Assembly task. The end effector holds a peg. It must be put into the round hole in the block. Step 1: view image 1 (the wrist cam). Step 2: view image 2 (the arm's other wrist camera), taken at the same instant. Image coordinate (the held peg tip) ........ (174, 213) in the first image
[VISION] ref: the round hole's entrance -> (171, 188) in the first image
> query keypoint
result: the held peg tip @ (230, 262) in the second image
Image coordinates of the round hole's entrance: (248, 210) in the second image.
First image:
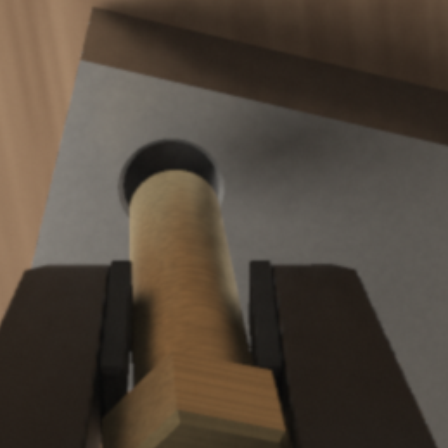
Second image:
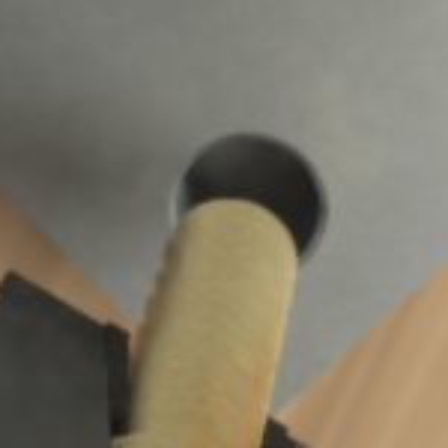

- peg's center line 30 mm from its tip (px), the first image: (192, 366)
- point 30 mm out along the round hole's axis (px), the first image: (170, 341)
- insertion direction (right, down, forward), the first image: [-0.03, -0.32, 0.95]
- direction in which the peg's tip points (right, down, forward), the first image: [-0.06, -0.27, 0.96]
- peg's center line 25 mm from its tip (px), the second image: (187, 419)
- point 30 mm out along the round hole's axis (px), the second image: (235, 370)
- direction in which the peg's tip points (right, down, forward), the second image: [0.08, -0.27, 0.96]
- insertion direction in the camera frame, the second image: [0.02, -0.24, 0.97]
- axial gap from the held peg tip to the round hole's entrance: 9 mm
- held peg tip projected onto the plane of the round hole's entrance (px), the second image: (234, 221)
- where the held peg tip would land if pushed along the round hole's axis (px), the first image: (174, 177)

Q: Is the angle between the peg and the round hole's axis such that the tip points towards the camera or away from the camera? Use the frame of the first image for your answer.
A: away

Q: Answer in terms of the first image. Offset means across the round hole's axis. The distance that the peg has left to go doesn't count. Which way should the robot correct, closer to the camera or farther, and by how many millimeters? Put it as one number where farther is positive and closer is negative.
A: +1 mm

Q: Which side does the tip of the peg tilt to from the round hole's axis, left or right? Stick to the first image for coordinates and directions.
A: left

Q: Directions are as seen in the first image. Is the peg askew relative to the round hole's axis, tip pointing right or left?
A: left
